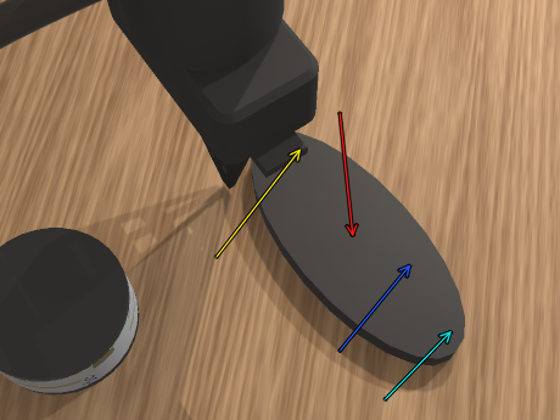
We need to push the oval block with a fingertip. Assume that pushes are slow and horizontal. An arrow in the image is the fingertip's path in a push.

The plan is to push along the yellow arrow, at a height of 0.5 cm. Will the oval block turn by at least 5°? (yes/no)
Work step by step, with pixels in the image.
The push goes from [216, 256] to [299, 150].
In the image, it goes mostly up.
The center of mass is at [353, 243].
The push's line passes left of the center of mass.
Pushing up, left of the center of mass, turns it clockwise.
Answer: yes
